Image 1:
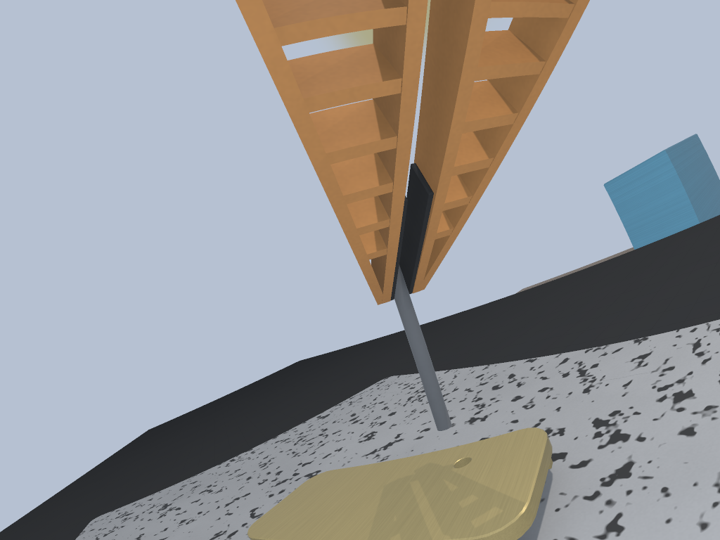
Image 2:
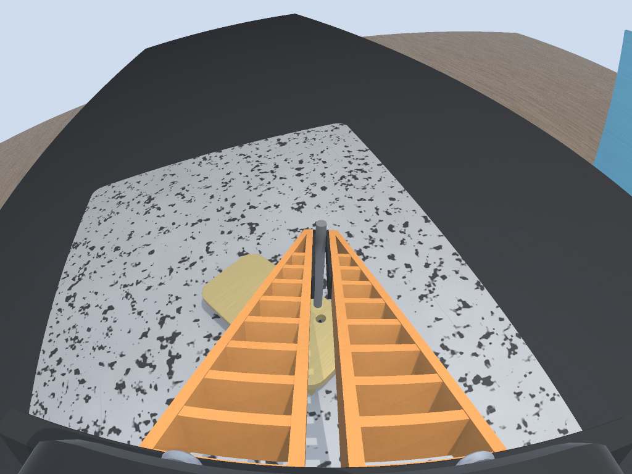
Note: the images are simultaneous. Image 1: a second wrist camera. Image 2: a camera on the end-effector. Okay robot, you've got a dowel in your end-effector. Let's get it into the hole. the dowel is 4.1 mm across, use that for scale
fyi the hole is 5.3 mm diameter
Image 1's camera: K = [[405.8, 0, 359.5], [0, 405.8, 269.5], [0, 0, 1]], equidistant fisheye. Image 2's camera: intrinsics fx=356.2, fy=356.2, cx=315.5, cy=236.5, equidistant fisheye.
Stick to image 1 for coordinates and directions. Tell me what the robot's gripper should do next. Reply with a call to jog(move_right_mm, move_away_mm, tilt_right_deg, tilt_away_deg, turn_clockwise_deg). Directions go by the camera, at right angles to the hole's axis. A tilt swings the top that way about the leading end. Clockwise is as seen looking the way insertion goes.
jog(0.3, 0.2, -8, -1, 0)
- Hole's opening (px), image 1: x=462, y=462
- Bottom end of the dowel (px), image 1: x=444, y=427
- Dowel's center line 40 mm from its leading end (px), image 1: x=398, y=286
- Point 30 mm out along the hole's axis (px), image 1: x=417, y=368
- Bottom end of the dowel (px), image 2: x=317, y=304
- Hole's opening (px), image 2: x=320, y=318
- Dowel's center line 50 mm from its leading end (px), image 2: x=321, y=225
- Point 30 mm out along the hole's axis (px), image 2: x=314, y=279
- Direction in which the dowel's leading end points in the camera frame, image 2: [-0.02, 0.74, 0.67]
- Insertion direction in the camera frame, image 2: [0.11, 0.74, 0.66]
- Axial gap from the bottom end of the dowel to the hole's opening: 11.9 mm
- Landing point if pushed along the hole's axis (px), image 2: x=320, y=318
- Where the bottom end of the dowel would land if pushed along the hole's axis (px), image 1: x=461, y=463
